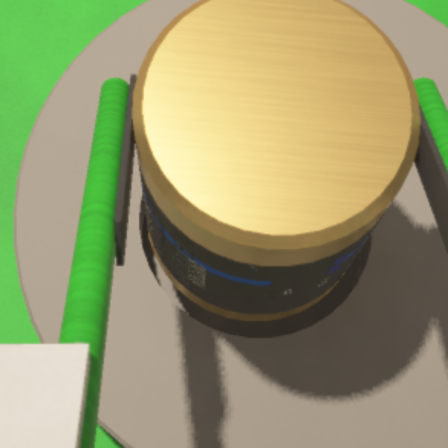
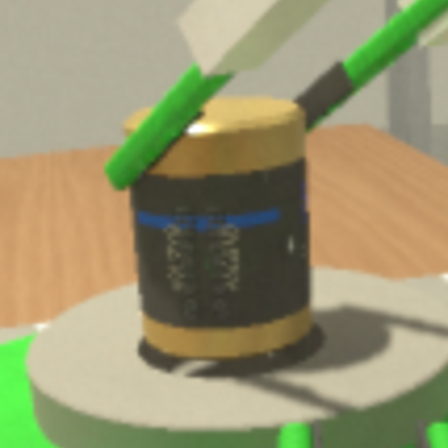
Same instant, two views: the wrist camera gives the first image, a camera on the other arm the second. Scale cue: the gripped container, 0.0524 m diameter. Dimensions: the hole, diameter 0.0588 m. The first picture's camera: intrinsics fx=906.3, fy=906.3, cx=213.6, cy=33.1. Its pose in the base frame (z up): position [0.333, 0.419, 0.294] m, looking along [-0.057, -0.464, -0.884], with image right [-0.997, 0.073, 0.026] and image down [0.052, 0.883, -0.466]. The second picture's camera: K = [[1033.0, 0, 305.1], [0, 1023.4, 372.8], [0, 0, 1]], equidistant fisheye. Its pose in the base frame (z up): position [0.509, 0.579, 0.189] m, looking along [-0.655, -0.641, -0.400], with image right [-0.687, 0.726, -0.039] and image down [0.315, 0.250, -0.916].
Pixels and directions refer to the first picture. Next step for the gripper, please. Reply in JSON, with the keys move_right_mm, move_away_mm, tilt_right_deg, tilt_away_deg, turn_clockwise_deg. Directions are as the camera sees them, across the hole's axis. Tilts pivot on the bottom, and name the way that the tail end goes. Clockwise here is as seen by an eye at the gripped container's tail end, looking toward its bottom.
{"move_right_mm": 1.0, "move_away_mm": 0.7, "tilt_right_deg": 0, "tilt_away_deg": 0, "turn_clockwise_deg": 0}

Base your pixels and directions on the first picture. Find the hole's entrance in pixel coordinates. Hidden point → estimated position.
[256, 216]

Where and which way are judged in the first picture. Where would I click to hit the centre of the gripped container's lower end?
[252, 213]

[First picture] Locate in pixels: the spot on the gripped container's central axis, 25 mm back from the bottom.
[259, 181]

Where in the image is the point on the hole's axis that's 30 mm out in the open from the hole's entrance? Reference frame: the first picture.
[265, 177]

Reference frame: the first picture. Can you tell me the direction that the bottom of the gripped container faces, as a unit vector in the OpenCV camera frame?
[-0.03, 0.47, 0.88]

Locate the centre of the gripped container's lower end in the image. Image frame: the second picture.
[228, 330]

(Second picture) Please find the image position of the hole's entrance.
[231, 340]

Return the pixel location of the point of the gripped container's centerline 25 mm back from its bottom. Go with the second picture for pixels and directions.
[222, 253]

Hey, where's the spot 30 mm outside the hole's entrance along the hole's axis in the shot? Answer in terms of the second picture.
[224, 249]

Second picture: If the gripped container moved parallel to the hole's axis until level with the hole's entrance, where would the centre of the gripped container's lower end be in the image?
[229, 342]

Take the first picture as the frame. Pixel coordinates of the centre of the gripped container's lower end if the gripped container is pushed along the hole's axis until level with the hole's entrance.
[251, 218]

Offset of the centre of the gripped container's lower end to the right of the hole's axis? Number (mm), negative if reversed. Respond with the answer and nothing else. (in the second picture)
-1
